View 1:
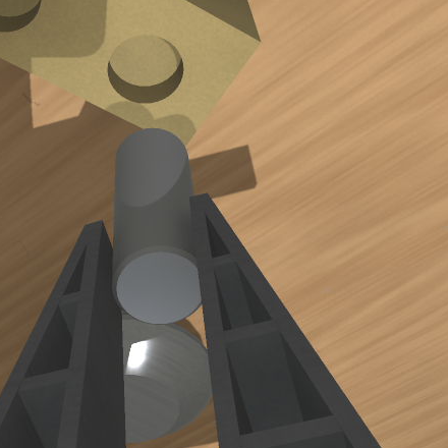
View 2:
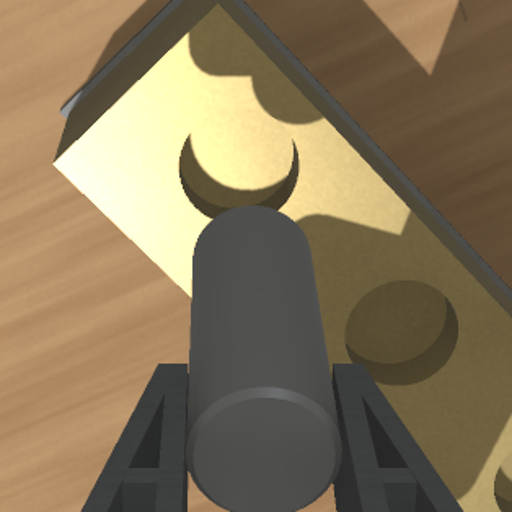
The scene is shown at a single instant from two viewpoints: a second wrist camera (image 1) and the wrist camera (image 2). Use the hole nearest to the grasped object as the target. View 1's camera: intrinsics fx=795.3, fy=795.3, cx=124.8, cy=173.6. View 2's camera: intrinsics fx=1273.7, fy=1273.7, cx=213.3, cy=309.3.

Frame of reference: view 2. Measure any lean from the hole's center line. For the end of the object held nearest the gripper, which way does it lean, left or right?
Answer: left
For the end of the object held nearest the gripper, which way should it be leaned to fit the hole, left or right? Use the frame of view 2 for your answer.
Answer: right
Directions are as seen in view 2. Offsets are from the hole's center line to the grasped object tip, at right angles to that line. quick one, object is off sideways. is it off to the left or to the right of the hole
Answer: to the left
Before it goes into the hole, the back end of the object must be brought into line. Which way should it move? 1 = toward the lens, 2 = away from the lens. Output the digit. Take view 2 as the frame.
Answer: 1
